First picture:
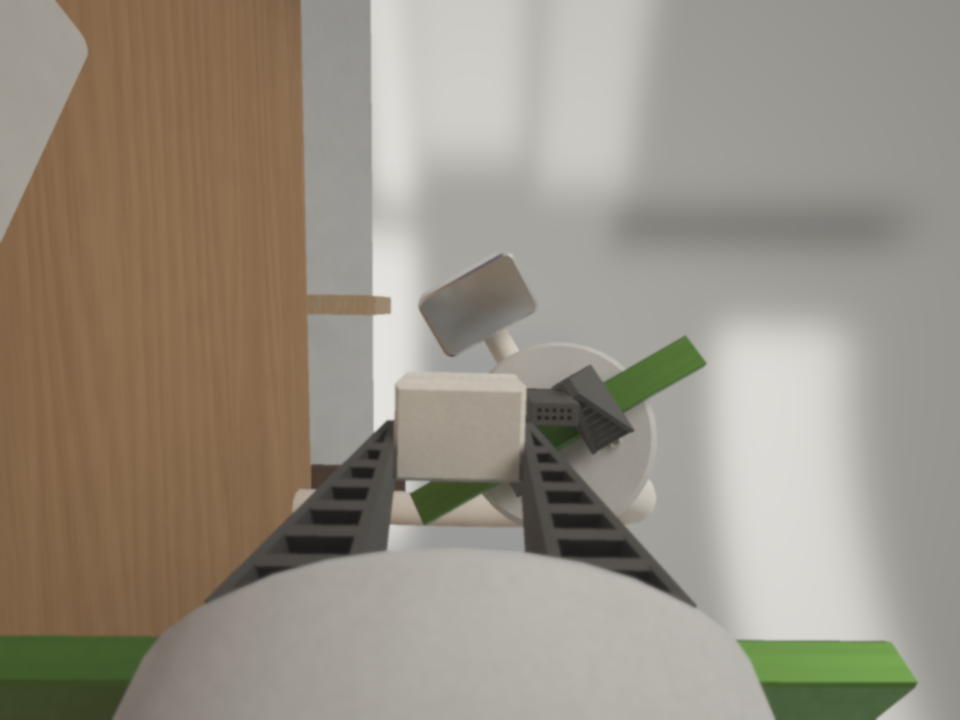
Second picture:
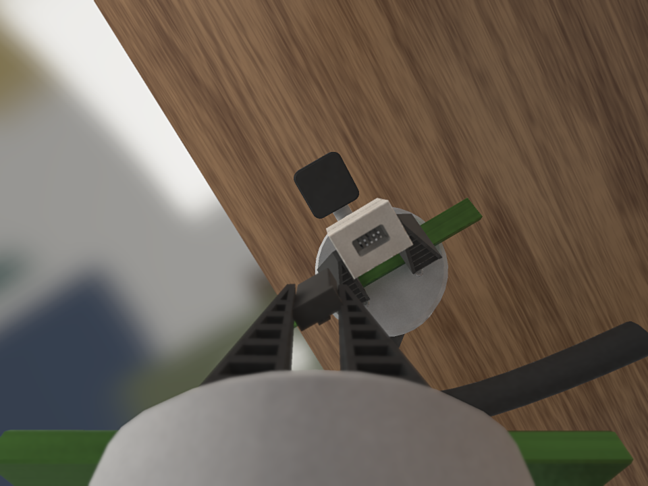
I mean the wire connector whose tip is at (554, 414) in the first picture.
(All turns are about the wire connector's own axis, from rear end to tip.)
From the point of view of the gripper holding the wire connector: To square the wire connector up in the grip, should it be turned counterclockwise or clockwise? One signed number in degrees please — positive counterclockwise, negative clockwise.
-31
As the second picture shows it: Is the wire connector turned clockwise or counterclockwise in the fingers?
counterclockwise
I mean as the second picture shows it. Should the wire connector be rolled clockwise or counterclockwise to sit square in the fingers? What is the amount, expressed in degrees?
clockwise, 31 deg
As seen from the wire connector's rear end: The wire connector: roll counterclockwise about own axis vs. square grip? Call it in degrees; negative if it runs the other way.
+31
